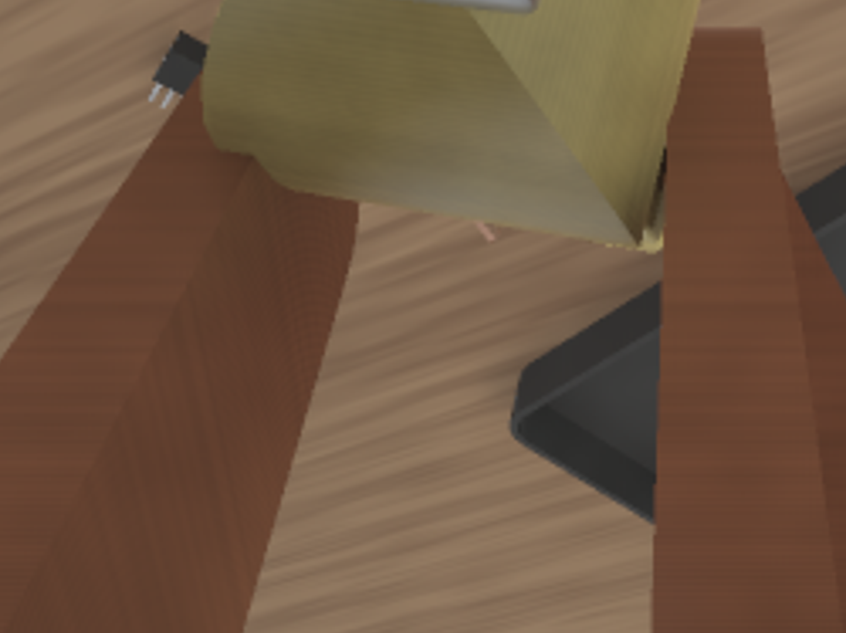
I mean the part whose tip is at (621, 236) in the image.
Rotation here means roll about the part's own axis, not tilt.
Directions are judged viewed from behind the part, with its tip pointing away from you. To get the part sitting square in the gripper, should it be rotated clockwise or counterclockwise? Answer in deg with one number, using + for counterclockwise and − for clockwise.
+12.7
